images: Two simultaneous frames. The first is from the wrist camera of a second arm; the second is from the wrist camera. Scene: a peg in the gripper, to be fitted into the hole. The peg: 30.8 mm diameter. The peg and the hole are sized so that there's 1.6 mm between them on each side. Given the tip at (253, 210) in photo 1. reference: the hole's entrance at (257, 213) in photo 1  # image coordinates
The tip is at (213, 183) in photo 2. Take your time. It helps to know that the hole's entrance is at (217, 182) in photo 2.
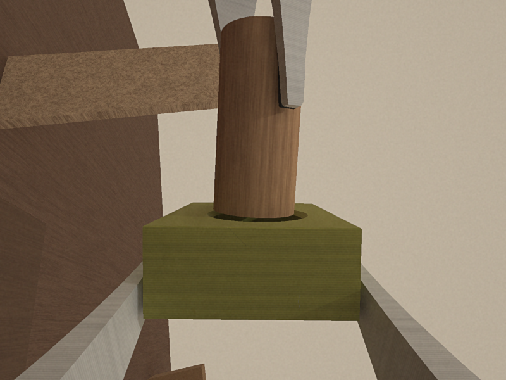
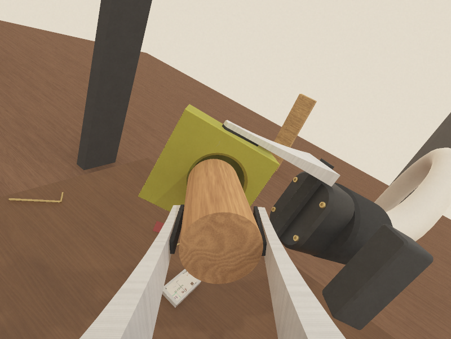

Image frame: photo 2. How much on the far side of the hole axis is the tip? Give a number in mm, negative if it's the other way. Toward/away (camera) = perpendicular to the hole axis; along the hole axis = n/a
0.1
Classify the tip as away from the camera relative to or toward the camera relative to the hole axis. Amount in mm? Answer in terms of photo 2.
Away, 0.1 mm
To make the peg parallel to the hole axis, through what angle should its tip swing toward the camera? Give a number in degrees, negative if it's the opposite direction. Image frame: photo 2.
1
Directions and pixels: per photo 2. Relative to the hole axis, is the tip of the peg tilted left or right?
Left
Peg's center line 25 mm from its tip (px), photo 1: (257, 144)
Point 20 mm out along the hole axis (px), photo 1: (258, 160)
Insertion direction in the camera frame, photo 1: [-0.01, 1.00, 0.04]
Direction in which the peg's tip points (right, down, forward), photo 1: [-0.05, 1.00, 0.07]
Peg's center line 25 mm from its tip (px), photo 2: (215, 201)
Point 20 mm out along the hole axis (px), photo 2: (217, 197)
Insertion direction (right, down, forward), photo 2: [-0.05, -0.33, 0.94]
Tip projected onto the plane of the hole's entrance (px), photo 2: (213, 182)
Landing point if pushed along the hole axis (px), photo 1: (253, 212)
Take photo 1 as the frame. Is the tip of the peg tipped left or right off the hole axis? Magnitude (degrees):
Left, 2°
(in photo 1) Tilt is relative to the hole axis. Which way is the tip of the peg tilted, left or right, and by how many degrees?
Left, 2 degrees
